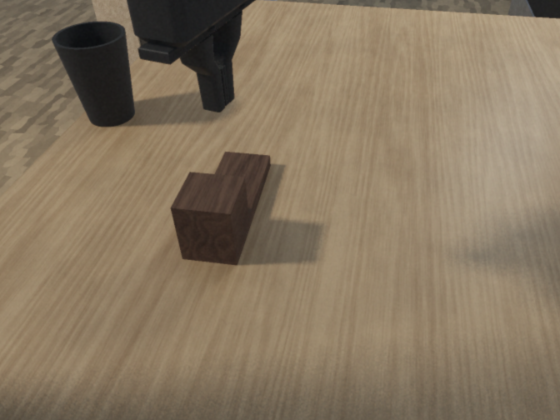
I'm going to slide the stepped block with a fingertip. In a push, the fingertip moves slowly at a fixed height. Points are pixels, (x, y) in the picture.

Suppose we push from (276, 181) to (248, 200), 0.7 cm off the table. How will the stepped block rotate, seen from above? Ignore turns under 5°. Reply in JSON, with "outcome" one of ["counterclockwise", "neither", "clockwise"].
{"outcome": "counterclockwise"}
